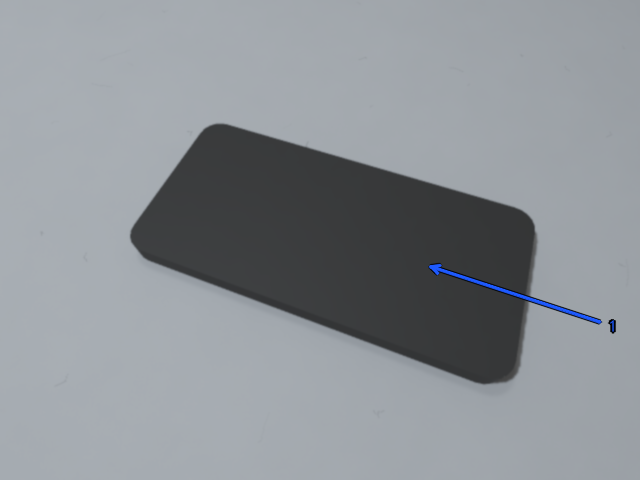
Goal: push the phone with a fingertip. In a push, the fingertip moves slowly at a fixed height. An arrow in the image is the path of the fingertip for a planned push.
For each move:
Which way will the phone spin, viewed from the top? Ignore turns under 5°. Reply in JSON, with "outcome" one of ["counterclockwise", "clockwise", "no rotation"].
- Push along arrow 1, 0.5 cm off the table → {"outcome": "no rotation"}
